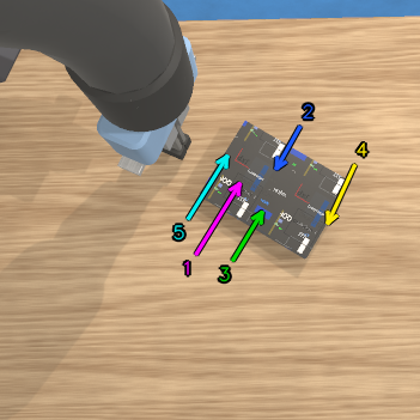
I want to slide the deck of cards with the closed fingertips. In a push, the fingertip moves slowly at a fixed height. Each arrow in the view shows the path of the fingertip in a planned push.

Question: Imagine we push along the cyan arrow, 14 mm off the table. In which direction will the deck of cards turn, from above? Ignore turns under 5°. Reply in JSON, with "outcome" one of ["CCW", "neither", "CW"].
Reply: {"outcome": "CW"}
